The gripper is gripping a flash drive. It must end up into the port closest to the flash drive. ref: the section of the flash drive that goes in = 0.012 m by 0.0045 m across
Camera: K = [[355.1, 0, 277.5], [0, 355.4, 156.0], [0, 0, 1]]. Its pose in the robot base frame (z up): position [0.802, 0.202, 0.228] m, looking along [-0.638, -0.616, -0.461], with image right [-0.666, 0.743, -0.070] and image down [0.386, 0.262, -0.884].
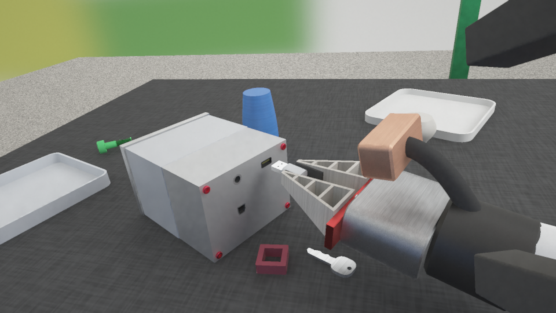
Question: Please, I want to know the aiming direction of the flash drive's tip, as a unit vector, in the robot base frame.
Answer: [0.07, -0.99, 0.09]
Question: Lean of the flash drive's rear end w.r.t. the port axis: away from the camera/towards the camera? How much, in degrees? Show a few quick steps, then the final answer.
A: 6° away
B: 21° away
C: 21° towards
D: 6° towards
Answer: If it were straight, the flash drive would be seen about 52° from end-on
It's seen about 58° from end-on
Its rear end leans 58 - 52 = 6° away from the camera, so its tip points towards the camera
Answer: A
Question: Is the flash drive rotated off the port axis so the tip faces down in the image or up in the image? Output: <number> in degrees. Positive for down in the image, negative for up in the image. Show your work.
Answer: Tip at [275, 165]
20 mm back along its center line: [292, 172]
If it were straight, that would be at [291, 171]
The difference has a component of 0.5 px down in the image
At about 1.13 px/mm, that's 0.5 / 1.13 = 0.4 mm
Its rear end leans asin(0.4 / 20) = 1° that way, so its tip points up in the image
Answer: -1
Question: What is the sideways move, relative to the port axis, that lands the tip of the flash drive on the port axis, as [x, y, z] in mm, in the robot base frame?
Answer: [0.0, 0.0, -0.7]
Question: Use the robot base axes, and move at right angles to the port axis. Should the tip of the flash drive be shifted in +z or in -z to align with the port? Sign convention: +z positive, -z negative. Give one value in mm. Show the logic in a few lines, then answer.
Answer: Move down in the image ≈ 0.6 mm, along [0.61, 0.00, -0.79]
Move away from the camera ≈ 0.4 mm, along [-0.79, 0.00, -0.61]
z: 0.6 × -0.79 + 0.4 × -0.61 = -0.7 mm
Answer: -0.7
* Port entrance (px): [266, 162]
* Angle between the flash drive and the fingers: 0°
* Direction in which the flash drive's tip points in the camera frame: [-0.79, -0.31, 0.52]
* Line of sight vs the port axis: 51°
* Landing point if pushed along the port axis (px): [266, 161]
